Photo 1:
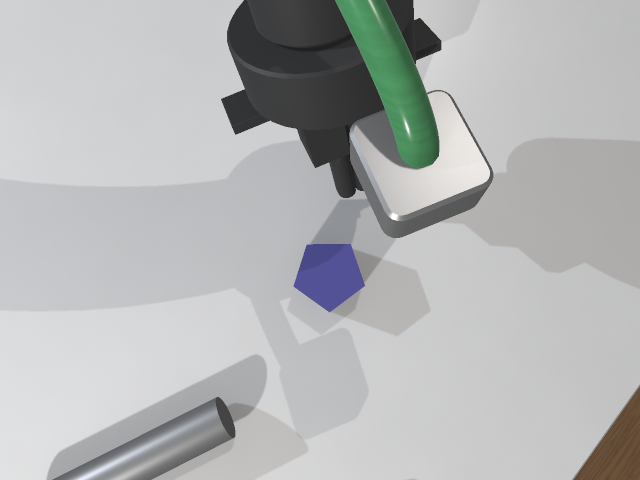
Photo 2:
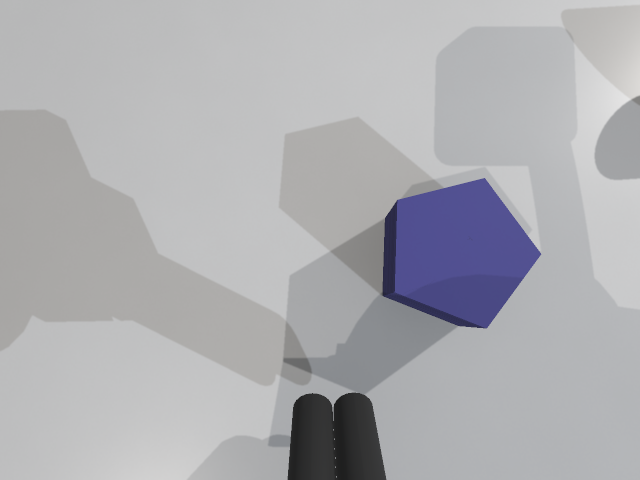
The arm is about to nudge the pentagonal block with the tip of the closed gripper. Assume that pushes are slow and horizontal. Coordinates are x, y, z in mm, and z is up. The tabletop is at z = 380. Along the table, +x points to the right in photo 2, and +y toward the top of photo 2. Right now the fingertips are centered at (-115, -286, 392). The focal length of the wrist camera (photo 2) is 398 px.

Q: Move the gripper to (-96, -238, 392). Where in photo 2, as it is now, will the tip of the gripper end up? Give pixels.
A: (395, 246)

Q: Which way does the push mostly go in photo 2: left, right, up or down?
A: up

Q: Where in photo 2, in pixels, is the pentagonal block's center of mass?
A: (448, 254)

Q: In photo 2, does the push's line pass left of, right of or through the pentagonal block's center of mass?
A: Left of it

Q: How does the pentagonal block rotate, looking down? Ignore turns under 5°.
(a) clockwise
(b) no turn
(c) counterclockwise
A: a

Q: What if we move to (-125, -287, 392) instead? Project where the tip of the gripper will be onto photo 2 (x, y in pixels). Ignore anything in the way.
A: (297, 417)

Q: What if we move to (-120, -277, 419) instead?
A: (314, 400)
